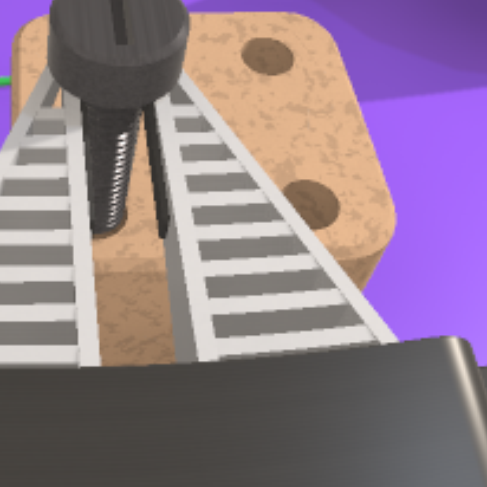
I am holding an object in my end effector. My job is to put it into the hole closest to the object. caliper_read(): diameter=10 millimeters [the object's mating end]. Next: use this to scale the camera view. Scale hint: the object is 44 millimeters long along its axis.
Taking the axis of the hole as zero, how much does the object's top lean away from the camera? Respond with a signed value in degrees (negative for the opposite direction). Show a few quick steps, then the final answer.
If it were straight, the object would be seen about 37° from end-on
It's seen about 37° from end-on
Its top leans 37 - 37 = 0°
So: 0

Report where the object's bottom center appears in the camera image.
(94, 211)

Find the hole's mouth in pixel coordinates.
(94, 212)

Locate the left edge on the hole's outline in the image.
(61, 208)

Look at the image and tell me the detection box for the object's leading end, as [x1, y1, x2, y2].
[65, 189, 123, 234]

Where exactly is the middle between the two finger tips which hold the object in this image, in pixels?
(109, 60)

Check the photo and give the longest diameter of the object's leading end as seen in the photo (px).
58

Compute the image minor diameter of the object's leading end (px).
45

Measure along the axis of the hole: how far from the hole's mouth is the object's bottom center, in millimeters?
0.2 mm

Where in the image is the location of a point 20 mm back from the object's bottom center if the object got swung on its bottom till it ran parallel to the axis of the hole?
(104, 133)

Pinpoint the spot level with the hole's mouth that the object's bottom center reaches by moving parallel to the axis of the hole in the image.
(94, 212)
